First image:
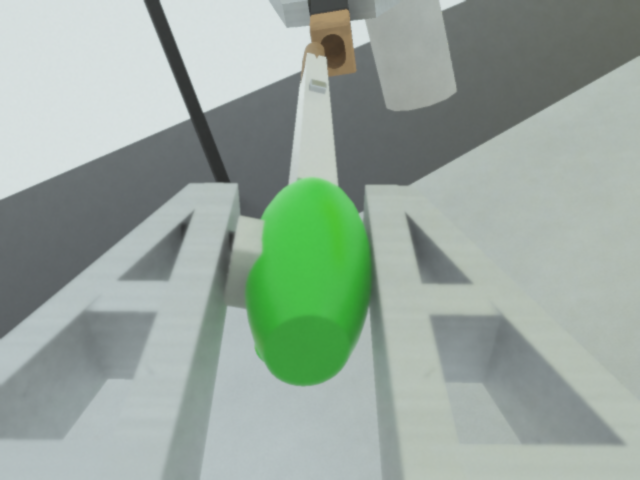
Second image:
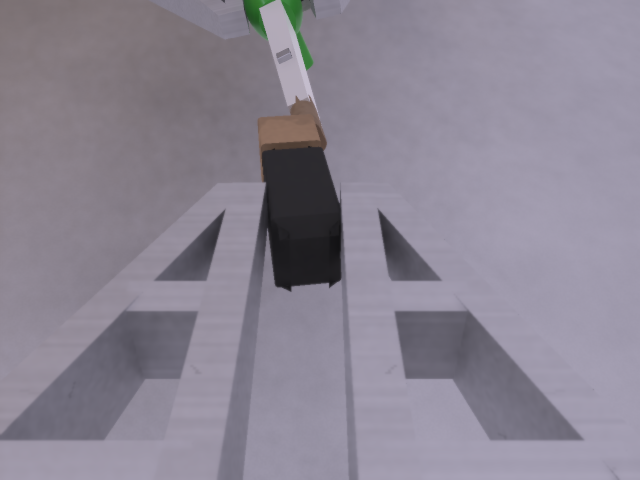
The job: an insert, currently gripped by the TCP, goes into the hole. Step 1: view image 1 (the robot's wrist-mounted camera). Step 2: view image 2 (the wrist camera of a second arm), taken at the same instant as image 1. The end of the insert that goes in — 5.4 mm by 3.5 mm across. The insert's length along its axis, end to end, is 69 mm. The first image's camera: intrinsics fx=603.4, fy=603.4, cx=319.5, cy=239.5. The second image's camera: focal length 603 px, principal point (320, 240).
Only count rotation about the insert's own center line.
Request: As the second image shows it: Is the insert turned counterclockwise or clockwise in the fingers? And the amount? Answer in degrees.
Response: 13° counterclockwise
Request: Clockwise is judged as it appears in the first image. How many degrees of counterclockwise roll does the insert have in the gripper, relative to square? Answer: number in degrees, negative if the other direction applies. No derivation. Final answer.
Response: -13
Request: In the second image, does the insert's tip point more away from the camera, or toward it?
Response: Toward
